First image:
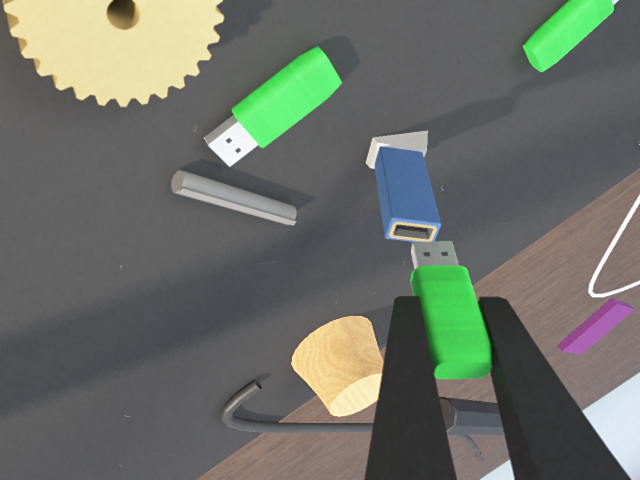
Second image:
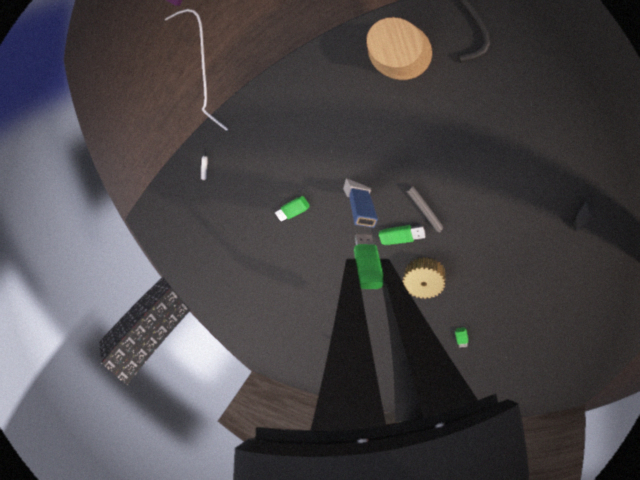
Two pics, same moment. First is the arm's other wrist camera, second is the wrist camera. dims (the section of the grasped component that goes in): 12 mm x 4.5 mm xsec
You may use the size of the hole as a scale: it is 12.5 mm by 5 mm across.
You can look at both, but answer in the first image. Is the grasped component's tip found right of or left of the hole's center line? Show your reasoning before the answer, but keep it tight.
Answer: Tip at (431, 246), hole at (412, 231)
Gap along the axis ≈ 11.6 mm
Pushed straight in, it lands at (425, 220)
Its miss has a component of 14.4 px right
Scale that way ≈ 3.16 px/mm
Offset = 14.4 / 3.16 = 4.6 mm
=> right
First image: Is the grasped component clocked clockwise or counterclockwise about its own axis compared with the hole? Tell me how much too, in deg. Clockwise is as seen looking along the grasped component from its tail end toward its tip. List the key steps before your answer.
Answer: Across its tip, its midline runs from (411, 246) to (450, 245)
Matched to the hole, that would run from (412, 244) to (450, 248)
So it's rolled about 9° counterclockwise
=> counterclockwise, 9°
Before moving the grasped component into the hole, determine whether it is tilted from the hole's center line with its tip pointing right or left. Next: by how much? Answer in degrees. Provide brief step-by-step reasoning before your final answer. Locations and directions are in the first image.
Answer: Tip at (431, 246)
30 mm back along its center line: (451, 324)
If it were straight, that would be at (449, 324)
The difference has a component of 1.8 px right
At about 3.85 px/mm, that's 1.8 / 3.85 = 0.5 mm
Its tail end leans asin(0.5 / 30) = 1° that way, so its tip points left
=> left, 1°
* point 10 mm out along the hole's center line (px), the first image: (417, 253)
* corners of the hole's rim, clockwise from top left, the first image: (396, 223), (433, 228), (429, 239), (392, 235)
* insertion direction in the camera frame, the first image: [-0.02, -0.68, 0.73]
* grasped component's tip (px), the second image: (363, 236)
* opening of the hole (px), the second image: (366, 221)
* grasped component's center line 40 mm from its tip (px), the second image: (370, 280)
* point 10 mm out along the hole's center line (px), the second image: (368, 230)
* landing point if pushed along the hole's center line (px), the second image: (361, 226)
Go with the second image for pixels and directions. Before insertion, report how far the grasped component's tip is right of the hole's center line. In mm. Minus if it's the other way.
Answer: -4.7
